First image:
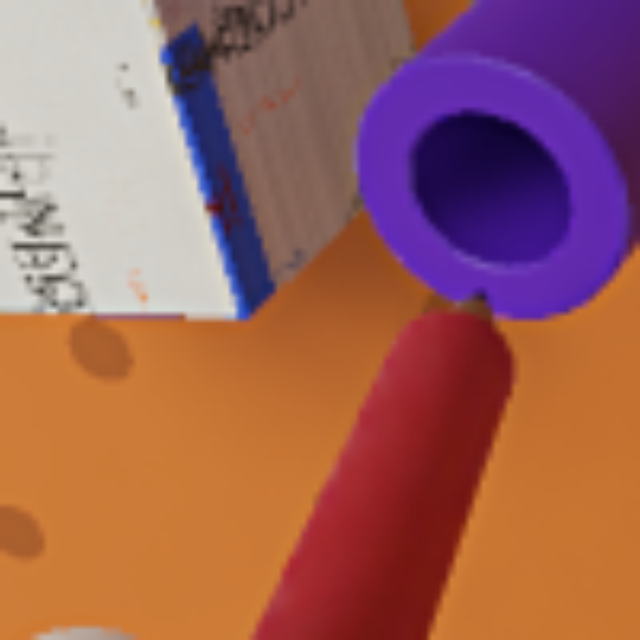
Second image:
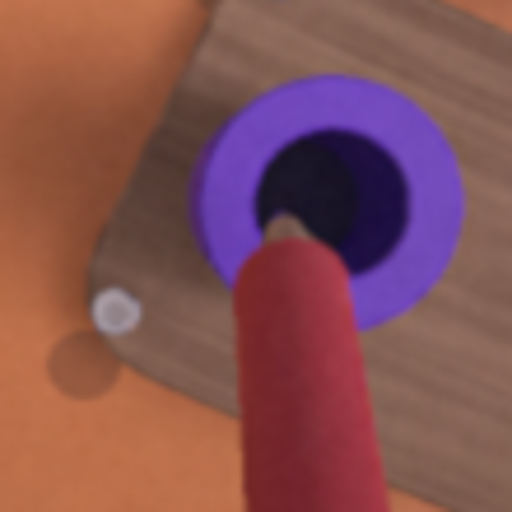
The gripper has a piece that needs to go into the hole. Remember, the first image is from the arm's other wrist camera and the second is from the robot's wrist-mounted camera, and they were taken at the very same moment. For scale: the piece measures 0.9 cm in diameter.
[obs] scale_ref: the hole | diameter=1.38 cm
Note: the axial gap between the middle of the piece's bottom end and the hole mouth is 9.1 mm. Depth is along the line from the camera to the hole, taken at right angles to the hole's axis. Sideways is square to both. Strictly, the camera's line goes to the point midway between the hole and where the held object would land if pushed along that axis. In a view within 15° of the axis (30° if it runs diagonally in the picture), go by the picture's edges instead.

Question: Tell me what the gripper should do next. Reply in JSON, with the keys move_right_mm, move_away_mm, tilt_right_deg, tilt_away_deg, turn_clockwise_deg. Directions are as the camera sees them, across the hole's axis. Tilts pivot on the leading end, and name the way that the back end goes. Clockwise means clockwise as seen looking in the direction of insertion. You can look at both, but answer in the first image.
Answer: {"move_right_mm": -5.0, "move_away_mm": -0.7, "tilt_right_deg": -7, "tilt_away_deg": 21, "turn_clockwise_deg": 0}
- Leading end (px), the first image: (481, 295)
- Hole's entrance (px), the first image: (489, 192)
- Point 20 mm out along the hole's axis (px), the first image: (369, 316)
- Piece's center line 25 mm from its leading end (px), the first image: (432, 416)
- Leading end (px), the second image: (282, 213)
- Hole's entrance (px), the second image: (331, 204)
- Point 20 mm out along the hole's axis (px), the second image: (353, 206)
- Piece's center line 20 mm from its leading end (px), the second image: (293, 312)
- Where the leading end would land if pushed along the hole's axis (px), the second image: (275, 212)
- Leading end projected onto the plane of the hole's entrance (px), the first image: (531, 240)
